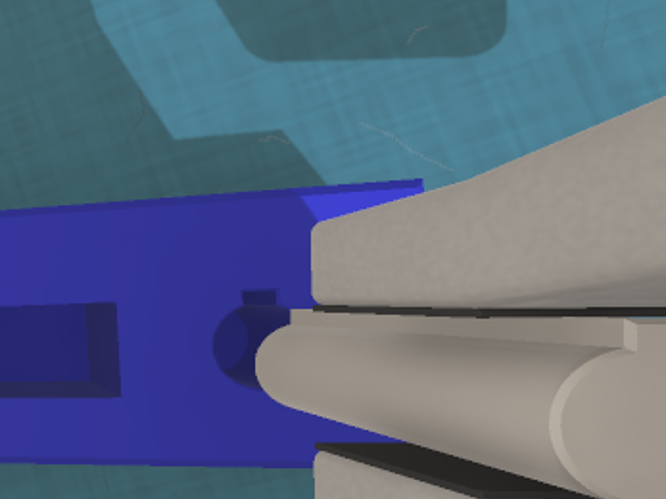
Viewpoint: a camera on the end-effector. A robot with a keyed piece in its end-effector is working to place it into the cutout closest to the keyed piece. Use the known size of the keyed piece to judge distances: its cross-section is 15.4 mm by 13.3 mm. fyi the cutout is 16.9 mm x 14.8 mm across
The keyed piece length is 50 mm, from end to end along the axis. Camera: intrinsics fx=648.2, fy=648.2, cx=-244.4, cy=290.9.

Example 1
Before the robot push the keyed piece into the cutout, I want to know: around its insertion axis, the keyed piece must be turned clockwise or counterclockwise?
Counterclockwise

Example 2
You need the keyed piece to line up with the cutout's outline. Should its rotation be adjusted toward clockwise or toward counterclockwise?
It should be adjusted toward counterclockwise.

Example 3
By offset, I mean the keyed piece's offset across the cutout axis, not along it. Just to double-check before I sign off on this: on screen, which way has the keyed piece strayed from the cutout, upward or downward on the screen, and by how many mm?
Downward, 2.1 mm

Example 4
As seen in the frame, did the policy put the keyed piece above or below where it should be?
Below

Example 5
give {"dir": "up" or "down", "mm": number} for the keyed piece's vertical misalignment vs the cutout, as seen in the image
{"dir": "down", "mm": 2.1}
